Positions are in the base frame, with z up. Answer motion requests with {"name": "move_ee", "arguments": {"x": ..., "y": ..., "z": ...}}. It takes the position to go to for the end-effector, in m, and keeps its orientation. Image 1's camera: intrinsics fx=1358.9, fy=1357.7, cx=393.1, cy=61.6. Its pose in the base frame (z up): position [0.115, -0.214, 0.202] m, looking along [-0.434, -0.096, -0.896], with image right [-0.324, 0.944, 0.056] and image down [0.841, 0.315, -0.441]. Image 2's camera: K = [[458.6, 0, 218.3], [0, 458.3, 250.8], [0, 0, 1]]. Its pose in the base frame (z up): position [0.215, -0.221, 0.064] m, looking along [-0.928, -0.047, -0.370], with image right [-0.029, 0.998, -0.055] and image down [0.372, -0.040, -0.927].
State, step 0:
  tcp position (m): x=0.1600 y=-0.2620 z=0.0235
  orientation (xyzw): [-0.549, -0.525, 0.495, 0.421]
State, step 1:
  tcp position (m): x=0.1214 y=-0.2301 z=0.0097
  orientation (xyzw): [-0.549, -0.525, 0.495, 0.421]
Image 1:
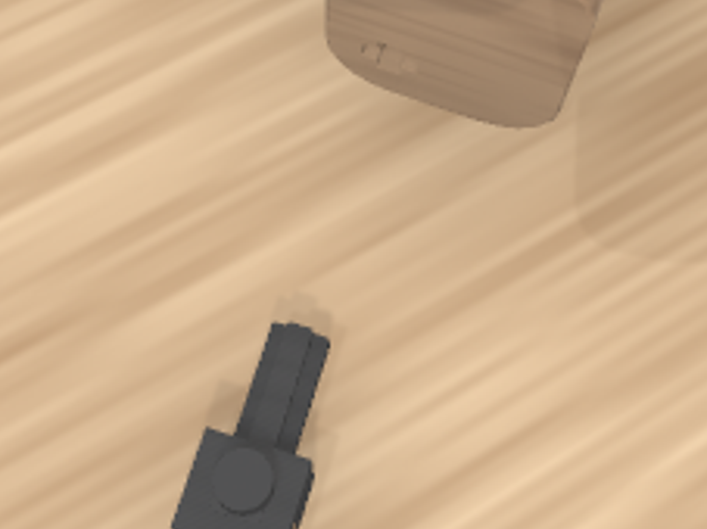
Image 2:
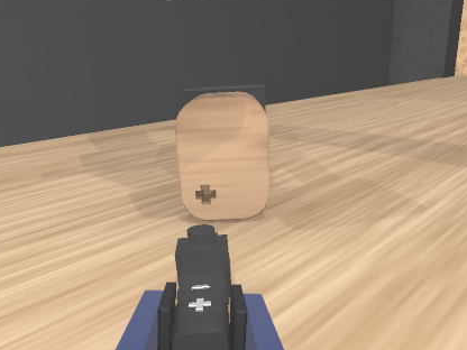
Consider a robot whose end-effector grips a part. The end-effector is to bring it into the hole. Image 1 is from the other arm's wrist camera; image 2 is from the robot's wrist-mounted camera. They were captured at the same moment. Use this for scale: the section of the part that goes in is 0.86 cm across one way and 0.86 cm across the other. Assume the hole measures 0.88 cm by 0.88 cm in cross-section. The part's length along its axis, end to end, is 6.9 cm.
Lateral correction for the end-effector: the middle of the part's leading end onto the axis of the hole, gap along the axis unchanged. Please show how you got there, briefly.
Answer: Now at x=0.1214 y=-0.2301 z=0.0097
Move by x=0.0000 y=-0.0021 z=0.0040
x: 0.1214 + 0.0000 = 0.1214
y: -0.2301 - 0.0021 = -0.2322
z: 0.0097 + 0.0040 = 0.0137
Answer: {"name": "move_ee", "arguments": {"x": 0.1214, "y": -0.2322, "z": 0.0137}}

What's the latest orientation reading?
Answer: [-0.549, -0.525, 0.495, 0.421]
